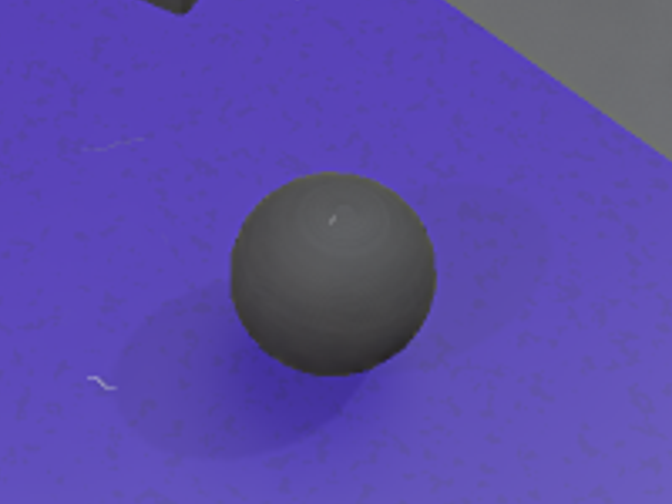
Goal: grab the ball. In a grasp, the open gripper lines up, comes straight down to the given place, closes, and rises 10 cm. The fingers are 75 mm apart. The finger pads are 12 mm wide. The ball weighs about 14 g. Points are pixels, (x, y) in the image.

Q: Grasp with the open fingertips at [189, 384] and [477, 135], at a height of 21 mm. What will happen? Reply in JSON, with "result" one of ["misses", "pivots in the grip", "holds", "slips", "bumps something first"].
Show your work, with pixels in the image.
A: Way in: clear.
The fingers overlap it by 14 mm from their tips.
Width at the pads: 33 mm
Once gripped, the pads press on it about 10° from head-on.
Weight: about 14 g
Center of mass: [331, 274], 1 mm horizontally from the middle of where it's gripped
The pads can hold that.
Answer: {"result": "holds"}
